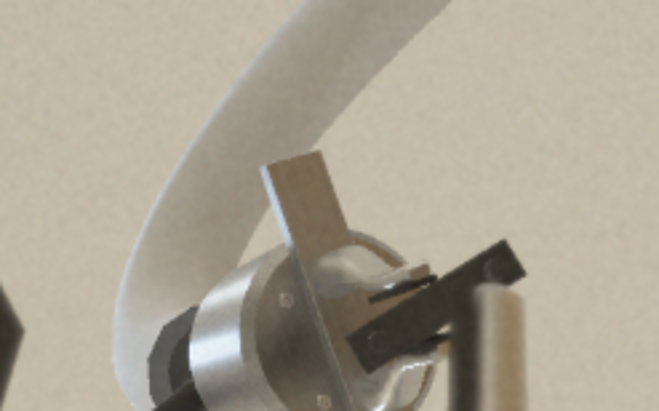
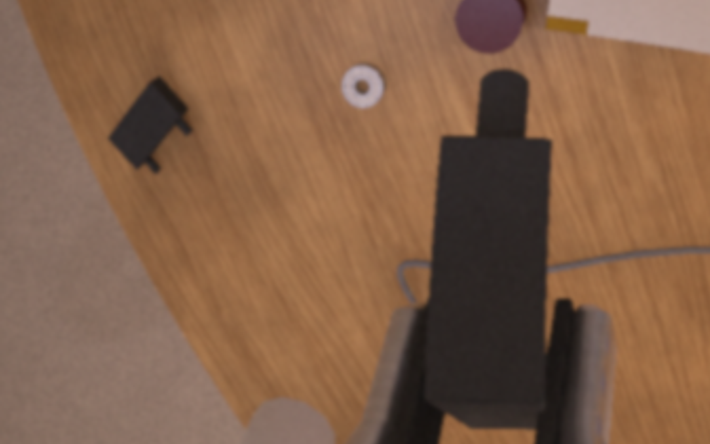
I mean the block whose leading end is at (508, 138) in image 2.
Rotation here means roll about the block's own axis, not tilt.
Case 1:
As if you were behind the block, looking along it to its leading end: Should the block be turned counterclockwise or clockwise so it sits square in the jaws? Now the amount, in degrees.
12° counterclockwise
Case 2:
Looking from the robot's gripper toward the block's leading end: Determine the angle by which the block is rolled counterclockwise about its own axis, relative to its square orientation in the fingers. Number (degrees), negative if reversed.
-12
